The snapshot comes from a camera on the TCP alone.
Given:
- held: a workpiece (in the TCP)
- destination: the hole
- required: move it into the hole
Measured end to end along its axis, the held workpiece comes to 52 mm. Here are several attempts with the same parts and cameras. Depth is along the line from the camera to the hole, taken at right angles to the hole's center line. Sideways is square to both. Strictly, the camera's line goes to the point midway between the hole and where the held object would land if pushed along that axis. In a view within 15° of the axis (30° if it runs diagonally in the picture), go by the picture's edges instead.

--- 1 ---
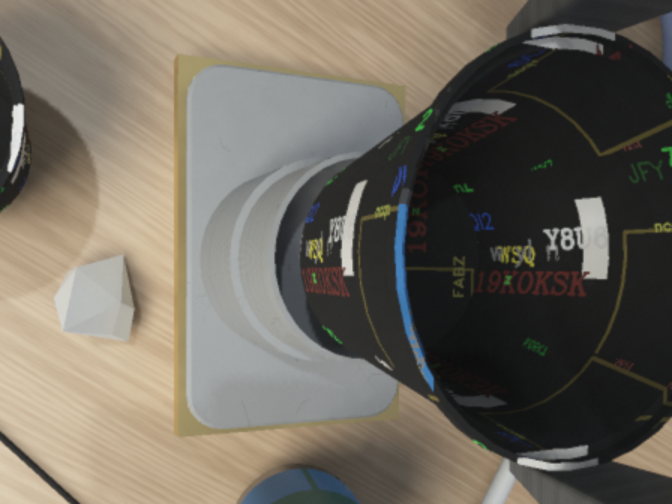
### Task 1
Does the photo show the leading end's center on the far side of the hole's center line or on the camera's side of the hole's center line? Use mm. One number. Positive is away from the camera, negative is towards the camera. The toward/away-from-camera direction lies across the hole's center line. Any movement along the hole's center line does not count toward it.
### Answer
0.0
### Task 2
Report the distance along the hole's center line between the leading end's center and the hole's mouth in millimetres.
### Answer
11.6 mm

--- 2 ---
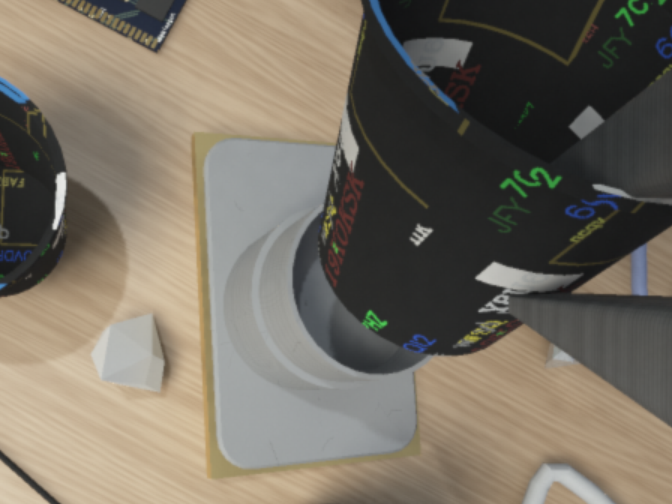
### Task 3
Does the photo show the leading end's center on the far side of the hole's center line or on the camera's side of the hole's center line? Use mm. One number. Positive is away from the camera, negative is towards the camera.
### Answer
-7.1
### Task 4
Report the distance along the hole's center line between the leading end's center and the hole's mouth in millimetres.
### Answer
32.8 mm

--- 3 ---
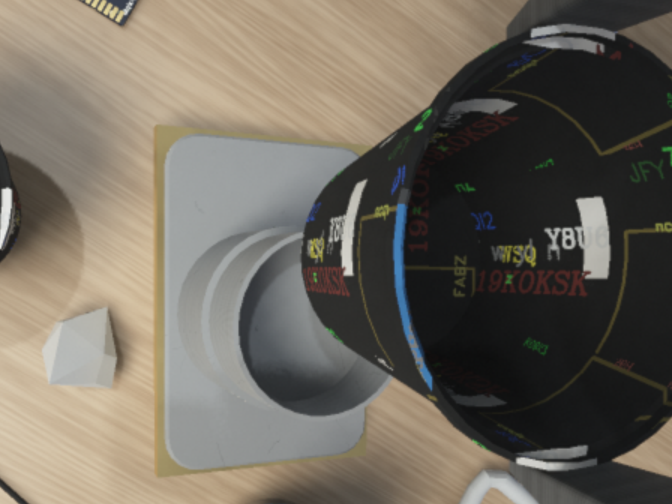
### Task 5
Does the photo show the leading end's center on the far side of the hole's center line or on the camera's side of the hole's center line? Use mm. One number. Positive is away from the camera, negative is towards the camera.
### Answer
1.9
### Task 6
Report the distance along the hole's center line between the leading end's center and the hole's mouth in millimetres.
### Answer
28.3 mm

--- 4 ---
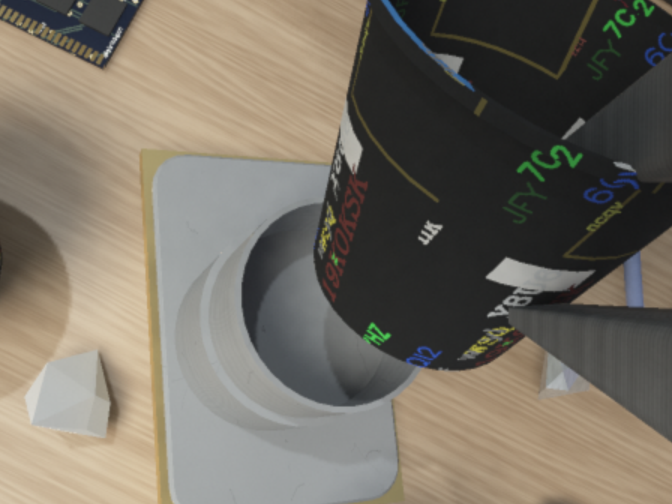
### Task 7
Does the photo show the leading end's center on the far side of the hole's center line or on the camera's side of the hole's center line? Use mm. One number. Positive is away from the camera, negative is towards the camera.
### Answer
7.3
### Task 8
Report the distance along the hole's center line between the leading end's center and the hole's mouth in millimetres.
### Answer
19.3 mm

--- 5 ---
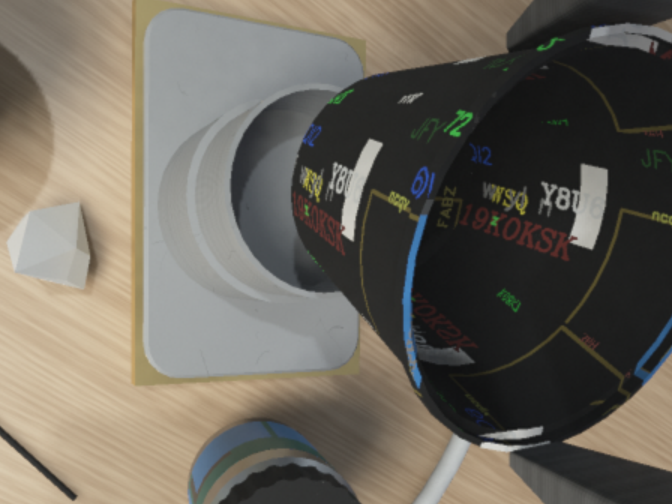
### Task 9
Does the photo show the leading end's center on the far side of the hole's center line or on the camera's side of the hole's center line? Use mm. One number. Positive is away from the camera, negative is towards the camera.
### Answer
4.4
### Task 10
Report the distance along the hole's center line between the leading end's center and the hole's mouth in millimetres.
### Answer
18.4 mm

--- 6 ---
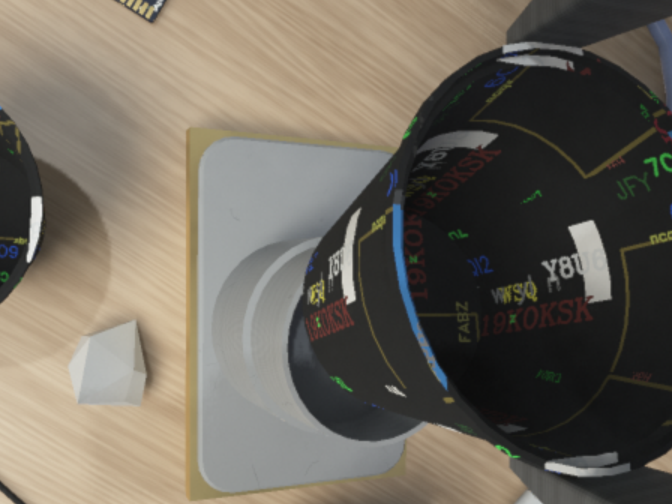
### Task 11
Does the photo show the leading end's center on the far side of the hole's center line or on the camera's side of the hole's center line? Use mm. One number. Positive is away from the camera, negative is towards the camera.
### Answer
-4.4
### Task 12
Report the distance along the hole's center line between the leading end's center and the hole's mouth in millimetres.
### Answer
13.1 mm
